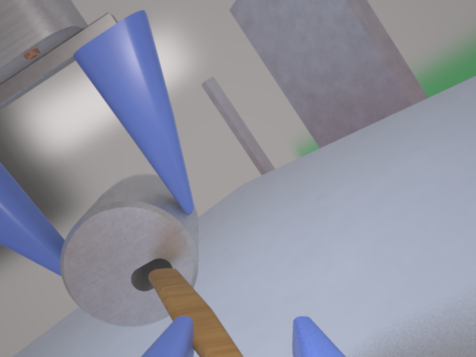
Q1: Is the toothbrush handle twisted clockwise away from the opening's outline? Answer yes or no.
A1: Yes
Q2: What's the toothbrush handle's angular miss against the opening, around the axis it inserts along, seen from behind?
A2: 31 degrees clockwise
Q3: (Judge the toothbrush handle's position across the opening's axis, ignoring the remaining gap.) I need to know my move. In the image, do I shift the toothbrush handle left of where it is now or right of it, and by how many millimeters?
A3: Left of it, 3 mm
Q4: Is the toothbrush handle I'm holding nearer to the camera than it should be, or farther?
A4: It's nearer than it should be.
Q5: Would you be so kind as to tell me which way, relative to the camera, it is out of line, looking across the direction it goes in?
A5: Toward the camera
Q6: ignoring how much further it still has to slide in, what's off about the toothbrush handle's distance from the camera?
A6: it's too close
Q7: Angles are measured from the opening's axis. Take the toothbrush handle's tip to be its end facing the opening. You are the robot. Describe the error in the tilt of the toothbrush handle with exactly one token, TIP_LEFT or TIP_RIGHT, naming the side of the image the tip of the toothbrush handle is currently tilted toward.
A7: TIP_LEFT
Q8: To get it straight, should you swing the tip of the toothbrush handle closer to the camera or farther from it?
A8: closer
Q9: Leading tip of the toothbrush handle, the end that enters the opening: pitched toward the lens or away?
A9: Away
